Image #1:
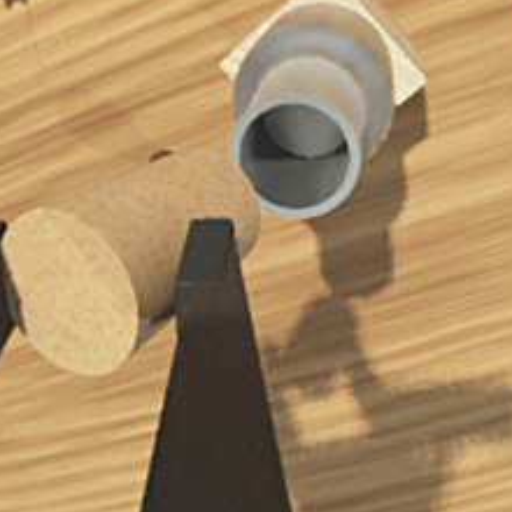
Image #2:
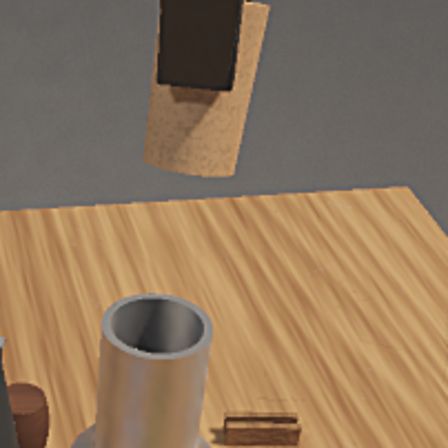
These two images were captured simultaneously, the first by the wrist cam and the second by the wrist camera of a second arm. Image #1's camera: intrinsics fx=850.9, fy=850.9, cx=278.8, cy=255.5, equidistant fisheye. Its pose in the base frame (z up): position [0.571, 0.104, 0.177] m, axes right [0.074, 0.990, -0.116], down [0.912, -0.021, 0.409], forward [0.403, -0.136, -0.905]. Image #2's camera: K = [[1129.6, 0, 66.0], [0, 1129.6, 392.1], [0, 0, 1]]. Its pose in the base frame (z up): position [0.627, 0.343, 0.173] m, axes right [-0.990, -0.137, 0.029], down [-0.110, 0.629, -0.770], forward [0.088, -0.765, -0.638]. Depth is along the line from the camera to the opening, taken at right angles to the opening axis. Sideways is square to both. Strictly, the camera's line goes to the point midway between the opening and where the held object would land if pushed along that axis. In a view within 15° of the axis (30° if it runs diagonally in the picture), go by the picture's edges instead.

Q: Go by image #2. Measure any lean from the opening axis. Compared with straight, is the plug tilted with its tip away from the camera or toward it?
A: It's tilted with its tip toward the camera.
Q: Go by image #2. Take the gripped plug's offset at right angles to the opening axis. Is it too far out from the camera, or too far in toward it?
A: Too far out from the camera, 12.9 mm.
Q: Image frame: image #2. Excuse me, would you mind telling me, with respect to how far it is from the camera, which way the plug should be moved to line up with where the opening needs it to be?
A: Nearer the camera
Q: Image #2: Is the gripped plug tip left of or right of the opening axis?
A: right
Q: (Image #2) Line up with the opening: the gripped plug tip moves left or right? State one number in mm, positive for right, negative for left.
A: -4.0
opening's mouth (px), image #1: (294, 157)
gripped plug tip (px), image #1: (203, 209)
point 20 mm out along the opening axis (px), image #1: (285, 184)
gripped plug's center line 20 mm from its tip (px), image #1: (146, 244)
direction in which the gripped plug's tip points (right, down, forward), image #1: [0.43, -0.34, 0.83]
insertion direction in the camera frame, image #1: [0.12, -0.41, 0.90]
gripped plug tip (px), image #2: (188, 166)
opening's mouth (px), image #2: (157, 325)
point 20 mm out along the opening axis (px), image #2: (163, 266)
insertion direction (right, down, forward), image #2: [-0.03, 0.77, 0.64]
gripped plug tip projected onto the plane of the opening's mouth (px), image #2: (173, 300)
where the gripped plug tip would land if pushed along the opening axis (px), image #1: (240, 144)
